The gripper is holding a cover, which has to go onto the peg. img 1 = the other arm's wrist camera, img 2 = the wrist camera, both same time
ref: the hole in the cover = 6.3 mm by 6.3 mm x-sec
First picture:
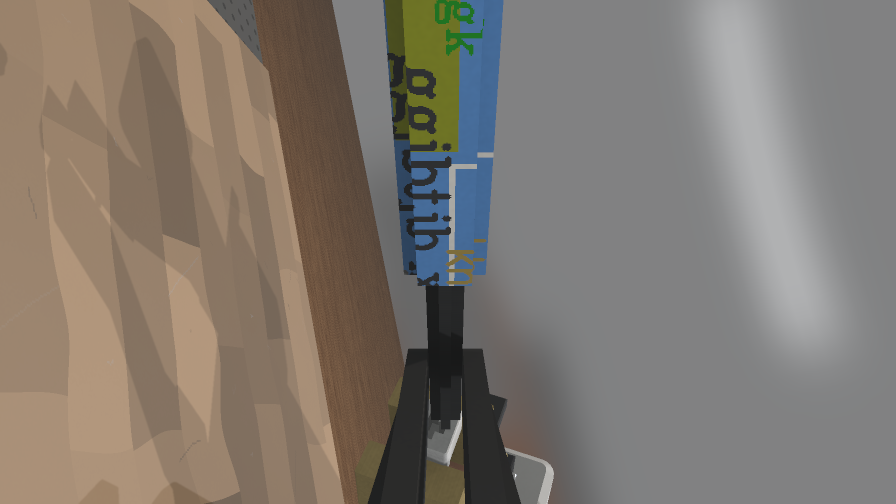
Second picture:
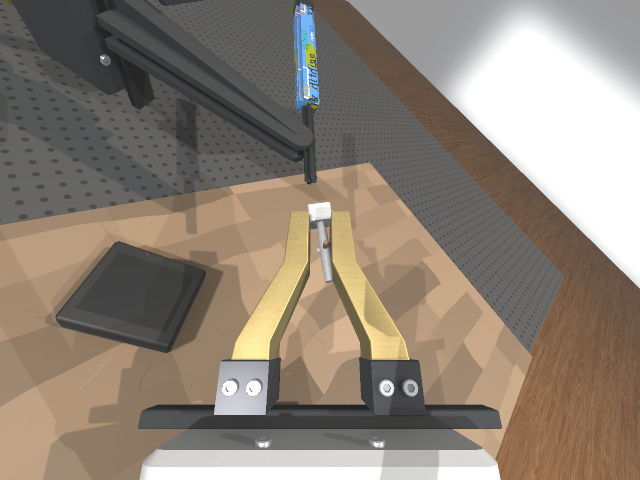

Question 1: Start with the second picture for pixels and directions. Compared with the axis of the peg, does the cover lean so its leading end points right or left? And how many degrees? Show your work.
Leading end at (318, 207)
30 mm back along its center line: (327, 266)
If it were straight, that would be at (321, 266)
The difference has a component of 5.5 px right
At about 2.2 px/mm, that's 5.5 / 2.2 = 2.5 mm
Its back end leans asin(2.5 / 30) = 5° that way, so its leading end points left
Final answer: left, 5°
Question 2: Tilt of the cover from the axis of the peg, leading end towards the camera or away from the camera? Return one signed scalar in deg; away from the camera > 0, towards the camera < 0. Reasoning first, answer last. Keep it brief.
If it were straight, the cover would be seen about 63° from end-on
It's seen about 65° from end-on
Its back end leans 65 - 63 = 2° away from the camera, so its leading end points towards the camera
Final answer: -2
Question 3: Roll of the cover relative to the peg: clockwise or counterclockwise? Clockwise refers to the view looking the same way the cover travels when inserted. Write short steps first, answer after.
Across its leading end, its midline runs from (307, 209) to (329, 206)
Matched to the peg, that would run from (308, 207) to (328, 208)
So it's rolled about 20° counterclockwise
Final answer: counterclockwise
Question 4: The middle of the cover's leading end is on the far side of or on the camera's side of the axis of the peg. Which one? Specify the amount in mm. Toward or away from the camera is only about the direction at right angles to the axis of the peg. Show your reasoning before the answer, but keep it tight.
The second picture: leading end at (318, 207), peg at (310, 182)
The first picture: leading end at (431, 424), peg at (445, 417)
Let g be the gap along the axis, d the offset away from the second picture's camera, and s the offset to the right in the second picture
s ≈ 3.2 mm
In the second picture it looks 12.4 mm out along the axis: 0.84 g + 0.54 d - 0.01 s = 12.4
In the first picture it looks -3.1 mm across the axis (right is positive): -0.94 d + 0.35 s = -3.1
Solving: g = 11.9 mm, d = 4.5 mm
Final answer: far side, 4.5 mm
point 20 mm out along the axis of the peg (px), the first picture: (445, 460)
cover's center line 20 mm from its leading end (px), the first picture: (433, 456)
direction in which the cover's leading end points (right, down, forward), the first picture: [0.00, -0.59, -0.81]
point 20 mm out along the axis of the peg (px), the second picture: (312, 219)
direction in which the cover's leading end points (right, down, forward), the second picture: [-0.13, -0.94, 0.32]
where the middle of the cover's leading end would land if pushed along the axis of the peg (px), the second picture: (317, 186)
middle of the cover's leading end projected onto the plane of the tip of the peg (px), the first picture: (430, 397)
